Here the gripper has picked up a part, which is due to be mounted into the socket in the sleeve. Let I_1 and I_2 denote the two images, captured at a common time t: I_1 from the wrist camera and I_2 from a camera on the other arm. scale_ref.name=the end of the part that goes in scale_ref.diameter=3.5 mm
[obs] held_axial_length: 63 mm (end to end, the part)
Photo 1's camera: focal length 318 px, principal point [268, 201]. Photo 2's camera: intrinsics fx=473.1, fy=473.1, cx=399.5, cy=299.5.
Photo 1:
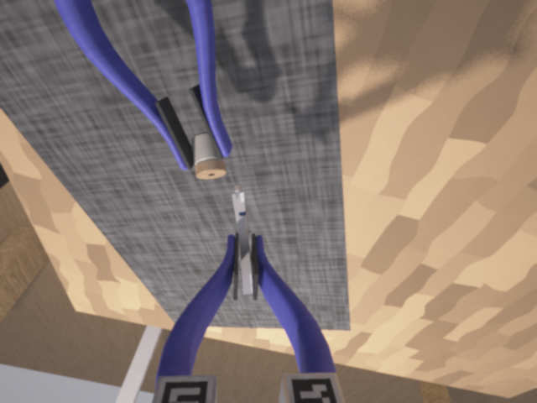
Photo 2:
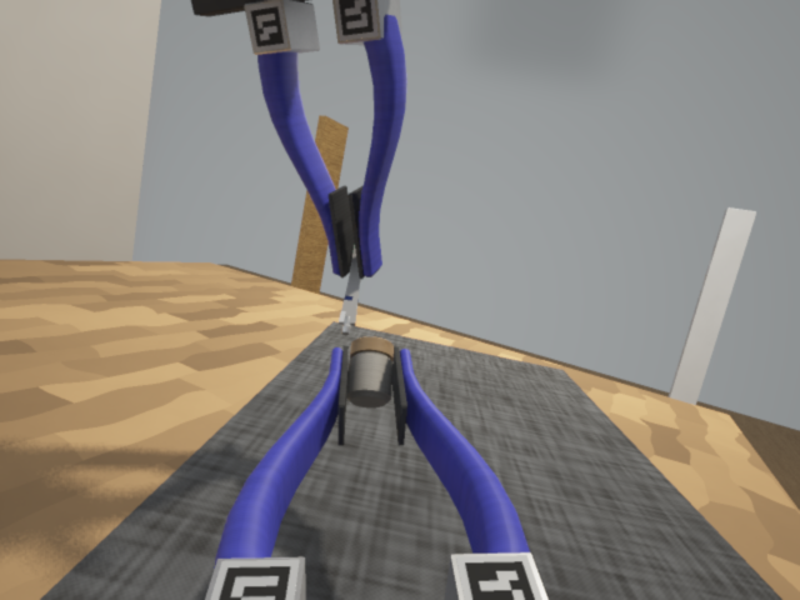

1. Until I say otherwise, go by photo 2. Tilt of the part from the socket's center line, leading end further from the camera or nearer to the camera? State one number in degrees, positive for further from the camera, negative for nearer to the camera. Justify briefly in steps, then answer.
Leading end at [345, 333]
30 mm back along its center line: [355, 276]
If it were straight, that would be at [351, 275]
The difference has a component of 0.0 px nearer to the camera
At about 1.18 px/mm, that's 0.0 / 1.18 = 0.0 mm
Its back end leans asin(0.0 / 30) = 0° that way
So: 0

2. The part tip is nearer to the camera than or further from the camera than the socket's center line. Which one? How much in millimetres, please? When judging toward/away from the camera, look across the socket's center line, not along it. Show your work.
Photo 2: leading end at [345, 333], socket at [372, 345]
Photo 1: leading end at [237, 185], socket at [211, 174]
Let g be the gap along the axis, d the offset away from photo 2's camera, and s the offset to the right in photo 2
s ≈ -11.9 mm
In photo 2 it looks 4.3 mm out along the axis: 0.91 g - 0.42 d - 0.01 s = 4.3
In photo 1 it looks 8.6 mm out along the axis: 0.96 g + 0.25 d + 0.11 s = 8.6
Solving: g = 8.3 mm, d = 7.9 mm
So: further, 7.9 mm

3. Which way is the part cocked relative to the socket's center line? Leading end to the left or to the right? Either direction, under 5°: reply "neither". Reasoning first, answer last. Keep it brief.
Leading end at [345, 333]
30 mm back along its center line: [355, 276]
If it were straight, that would be at [351, 275]
The difference has a component of 3.3 px to the right
At about 2.16 px/mm, that's 3.3 / 2.16 = 1.5 mm
Its back end leans asin(1.5 / 30) = 3° that way, so its leading end points to the left
So: neither

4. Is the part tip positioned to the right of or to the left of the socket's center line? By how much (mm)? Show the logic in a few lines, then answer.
Leading end at [345, 333], socket at [372, 345]
Gap along the axis ≈ 8.2 mm
Pushed straight in, it lands at [343, 351]
Its miss has a component of 28.5 px to the left
Scale that way ≈ 2.4 px/mm
Offset = 28.5 / 2.4 = 11.9 mm
So: left, 11.9 mm
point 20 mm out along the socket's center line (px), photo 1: [216, 208]
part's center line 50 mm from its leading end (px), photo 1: [247, 270]
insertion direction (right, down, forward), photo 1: [-0.18, -0.97, 0.17]
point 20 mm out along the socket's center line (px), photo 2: [375, 303]
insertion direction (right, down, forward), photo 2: [-0.04, 0.86, -0.51]
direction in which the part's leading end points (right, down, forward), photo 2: [-0.09, 0.85, -0.51]
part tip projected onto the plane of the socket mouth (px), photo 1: [235, 172]

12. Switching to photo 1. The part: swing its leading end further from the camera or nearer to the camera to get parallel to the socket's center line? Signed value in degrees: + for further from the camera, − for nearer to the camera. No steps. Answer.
1
